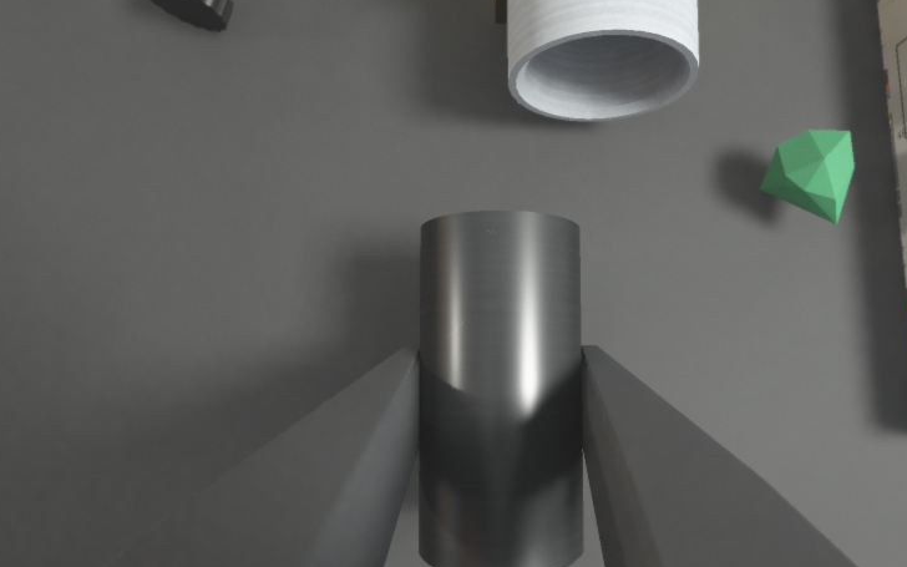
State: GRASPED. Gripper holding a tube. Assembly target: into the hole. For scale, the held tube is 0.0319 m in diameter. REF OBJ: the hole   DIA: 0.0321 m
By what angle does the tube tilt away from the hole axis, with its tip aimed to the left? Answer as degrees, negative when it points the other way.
0

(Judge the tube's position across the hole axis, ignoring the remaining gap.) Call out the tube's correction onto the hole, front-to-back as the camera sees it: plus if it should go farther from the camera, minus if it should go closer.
+3.6 mm

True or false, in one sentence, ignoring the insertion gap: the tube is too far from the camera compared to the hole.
False, it is not too far from the camera.

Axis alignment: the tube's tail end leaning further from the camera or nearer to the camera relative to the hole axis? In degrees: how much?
0°

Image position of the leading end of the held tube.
(500, 231)

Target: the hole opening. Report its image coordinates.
(601, 82)

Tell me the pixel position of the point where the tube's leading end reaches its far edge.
(506, 247)

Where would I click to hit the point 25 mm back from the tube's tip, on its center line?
(500, 355)

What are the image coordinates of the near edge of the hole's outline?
(608, 40)

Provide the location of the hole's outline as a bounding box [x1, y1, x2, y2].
[524, 40, 680, 115]

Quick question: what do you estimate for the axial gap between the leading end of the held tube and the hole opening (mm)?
31.8 mm

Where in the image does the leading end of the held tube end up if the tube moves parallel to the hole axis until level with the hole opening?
(499, 77)

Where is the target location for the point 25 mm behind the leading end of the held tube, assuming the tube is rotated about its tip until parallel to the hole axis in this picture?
(500, 355)
